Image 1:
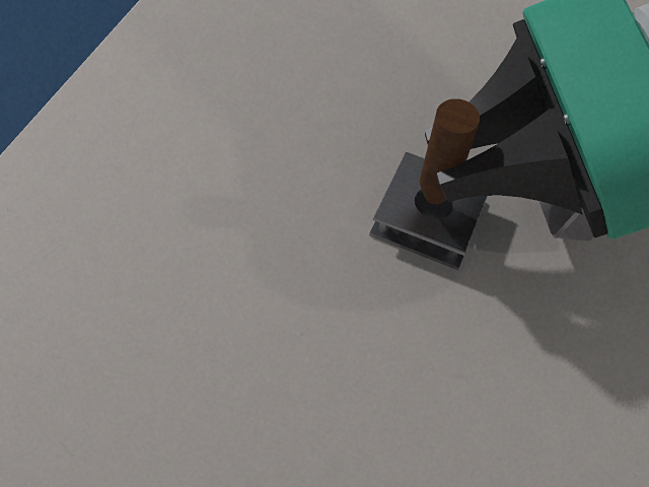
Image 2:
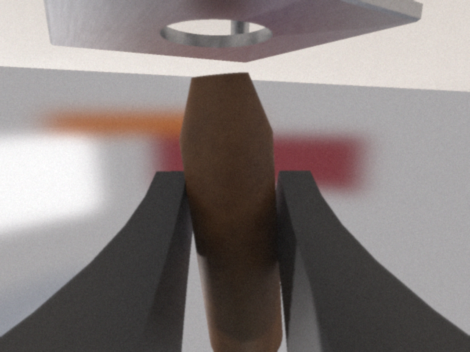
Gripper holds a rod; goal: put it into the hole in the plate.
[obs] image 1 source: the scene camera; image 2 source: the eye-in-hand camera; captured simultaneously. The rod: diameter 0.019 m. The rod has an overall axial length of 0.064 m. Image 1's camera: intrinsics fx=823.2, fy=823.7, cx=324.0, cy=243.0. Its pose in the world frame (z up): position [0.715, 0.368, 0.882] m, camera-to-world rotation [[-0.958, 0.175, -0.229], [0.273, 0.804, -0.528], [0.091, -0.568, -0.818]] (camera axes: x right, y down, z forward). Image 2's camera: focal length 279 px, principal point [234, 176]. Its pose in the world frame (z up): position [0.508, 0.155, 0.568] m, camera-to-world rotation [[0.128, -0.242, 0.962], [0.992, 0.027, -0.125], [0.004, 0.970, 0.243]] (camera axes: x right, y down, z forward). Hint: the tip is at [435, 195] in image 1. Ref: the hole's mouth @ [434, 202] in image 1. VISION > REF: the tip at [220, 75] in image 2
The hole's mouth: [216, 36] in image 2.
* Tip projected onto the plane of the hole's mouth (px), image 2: [219, 37]
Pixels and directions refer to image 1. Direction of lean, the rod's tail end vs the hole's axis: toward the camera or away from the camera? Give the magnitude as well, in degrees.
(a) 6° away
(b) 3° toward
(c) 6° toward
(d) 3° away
c
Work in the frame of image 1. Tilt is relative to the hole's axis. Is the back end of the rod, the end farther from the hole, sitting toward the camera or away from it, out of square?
Toward the camera
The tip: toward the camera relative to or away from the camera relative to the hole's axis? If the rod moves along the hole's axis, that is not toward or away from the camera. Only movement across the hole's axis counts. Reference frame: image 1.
Toward
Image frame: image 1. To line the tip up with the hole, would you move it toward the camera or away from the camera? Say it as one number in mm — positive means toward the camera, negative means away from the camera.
-0.8
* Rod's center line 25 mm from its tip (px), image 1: [443, 166]
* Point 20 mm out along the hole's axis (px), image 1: [442, 177]
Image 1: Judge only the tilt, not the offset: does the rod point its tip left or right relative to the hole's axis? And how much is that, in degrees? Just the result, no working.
1° right
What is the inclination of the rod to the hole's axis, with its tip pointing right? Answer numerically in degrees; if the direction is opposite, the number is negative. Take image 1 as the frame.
1
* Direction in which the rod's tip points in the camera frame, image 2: [-0.09, -0.95, -0.31]
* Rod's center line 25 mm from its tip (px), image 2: [232, 195]
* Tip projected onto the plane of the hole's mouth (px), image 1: [432, 203]
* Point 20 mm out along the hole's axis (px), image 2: [218, 145]
